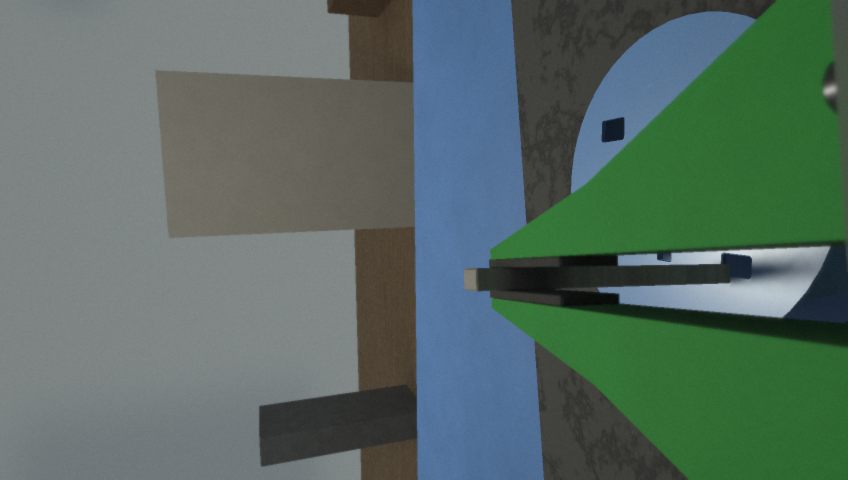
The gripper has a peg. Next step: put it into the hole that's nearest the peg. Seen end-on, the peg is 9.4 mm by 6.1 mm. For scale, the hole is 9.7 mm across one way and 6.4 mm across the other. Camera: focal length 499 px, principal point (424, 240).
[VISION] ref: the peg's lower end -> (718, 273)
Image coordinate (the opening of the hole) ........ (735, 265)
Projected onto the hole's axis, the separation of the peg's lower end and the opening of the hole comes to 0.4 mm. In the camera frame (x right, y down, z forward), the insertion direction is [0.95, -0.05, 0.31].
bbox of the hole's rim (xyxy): [721, 253, 751, 278]
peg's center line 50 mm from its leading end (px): (581, 276)
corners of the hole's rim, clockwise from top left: (722, 253), (751, 257), (750, 278), (721, 273)
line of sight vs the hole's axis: 40 degrees
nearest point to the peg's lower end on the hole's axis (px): (734, 265)
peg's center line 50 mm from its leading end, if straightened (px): (584, 286)
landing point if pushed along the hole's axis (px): (718, 273)
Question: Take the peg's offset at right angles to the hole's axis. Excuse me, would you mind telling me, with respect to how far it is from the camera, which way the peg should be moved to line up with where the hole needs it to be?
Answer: Nearer the camera
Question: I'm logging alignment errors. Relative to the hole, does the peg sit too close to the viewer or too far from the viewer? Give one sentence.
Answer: It sits too far from the viewer.
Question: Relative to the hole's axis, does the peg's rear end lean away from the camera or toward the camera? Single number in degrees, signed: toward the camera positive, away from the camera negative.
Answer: -1
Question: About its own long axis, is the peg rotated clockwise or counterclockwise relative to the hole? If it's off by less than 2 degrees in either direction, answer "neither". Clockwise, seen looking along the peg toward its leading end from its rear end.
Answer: counterclockwise
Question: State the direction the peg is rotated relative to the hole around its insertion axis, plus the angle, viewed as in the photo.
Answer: counterclockwise, 8°
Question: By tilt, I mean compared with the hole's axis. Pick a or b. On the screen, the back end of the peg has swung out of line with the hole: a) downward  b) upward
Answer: b
